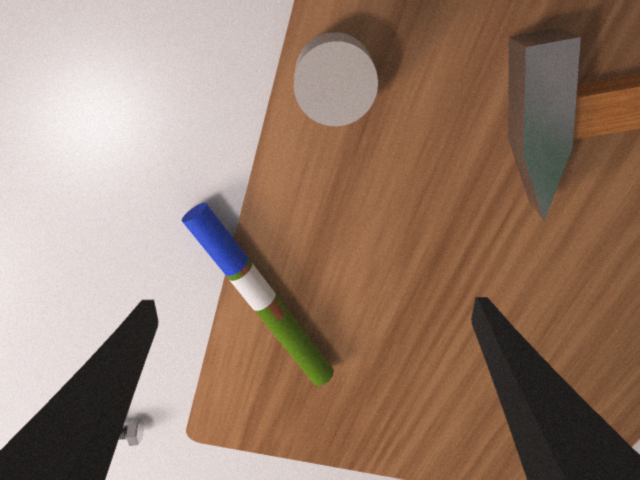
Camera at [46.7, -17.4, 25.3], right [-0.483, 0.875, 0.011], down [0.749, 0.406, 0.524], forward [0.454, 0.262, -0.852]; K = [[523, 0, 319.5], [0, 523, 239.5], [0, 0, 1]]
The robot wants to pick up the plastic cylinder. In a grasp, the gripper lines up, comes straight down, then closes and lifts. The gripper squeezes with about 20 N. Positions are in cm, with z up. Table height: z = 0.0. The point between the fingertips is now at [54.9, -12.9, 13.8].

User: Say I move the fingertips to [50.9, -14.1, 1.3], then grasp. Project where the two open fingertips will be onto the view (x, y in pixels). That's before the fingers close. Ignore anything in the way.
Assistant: [232, 58] and [432, 58]

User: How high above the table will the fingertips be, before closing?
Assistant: 1.3 cm

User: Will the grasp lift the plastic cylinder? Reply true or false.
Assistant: true

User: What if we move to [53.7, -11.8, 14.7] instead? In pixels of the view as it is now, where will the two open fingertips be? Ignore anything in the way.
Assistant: [206, 317] and [545, 314]

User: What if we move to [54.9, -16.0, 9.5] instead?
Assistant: [100, 193] and [366, 192]

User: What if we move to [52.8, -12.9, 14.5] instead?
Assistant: [177, 272] and [529, 269]

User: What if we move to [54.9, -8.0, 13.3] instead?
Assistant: [311, 357] and [593, 355]

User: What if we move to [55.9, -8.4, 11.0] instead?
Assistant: [286, 328] and [534, 326]

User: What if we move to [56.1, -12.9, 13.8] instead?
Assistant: [142, 340] and [446, 338]

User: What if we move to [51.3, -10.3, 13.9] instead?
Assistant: [299, 254] and [637, 252]

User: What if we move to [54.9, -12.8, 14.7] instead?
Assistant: [153, 333] and [486, 330]
